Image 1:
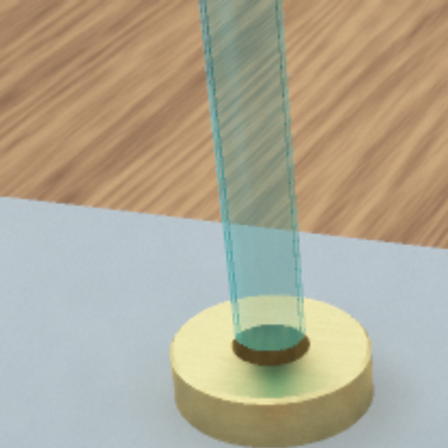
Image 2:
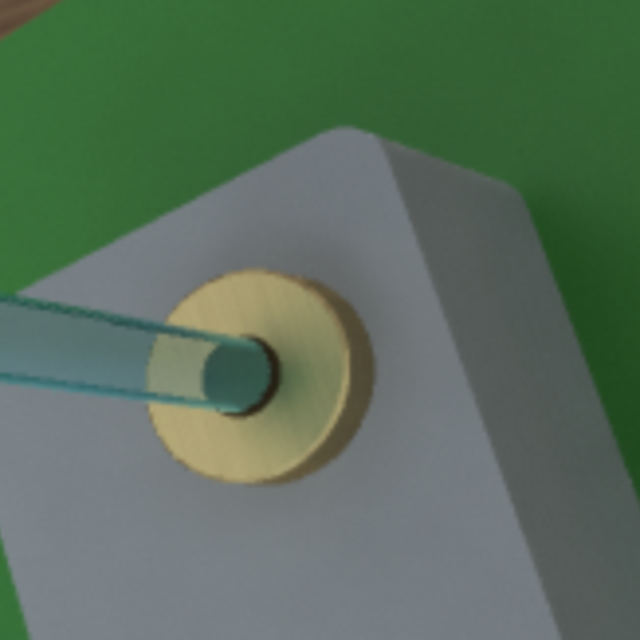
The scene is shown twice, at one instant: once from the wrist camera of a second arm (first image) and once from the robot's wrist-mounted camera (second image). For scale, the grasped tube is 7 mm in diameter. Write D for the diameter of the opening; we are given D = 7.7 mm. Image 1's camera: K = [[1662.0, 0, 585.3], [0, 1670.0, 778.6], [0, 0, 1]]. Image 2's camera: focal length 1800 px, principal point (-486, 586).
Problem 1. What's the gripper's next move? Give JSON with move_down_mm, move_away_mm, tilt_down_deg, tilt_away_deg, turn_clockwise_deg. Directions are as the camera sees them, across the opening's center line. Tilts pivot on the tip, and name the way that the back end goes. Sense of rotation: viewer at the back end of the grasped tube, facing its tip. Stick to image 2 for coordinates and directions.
{"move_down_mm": 0.1, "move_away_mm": 0.0, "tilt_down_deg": 0, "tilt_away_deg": 0, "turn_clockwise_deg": 0}
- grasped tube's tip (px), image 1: (269, 331)
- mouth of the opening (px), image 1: (270, 344)
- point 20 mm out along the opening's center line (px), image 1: (253, 149)
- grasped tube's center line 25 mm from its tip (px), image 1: (247, 78)
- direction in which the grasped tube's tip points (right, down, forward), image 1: [-0.06, 0.70, 0.72]
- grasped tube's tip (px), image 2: (233, 374)
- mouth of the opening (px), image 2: (240, 376)
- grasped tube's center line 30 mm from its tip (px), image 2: (52, 346)
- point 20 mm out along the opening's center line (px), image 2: (126, 359)
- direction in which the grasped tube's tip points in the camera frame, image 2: [0.75, 0.00, 0.66]
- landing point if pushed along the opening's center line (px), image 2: (241, 375)
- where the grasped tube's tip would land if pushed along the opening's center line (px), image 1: (271, 345)
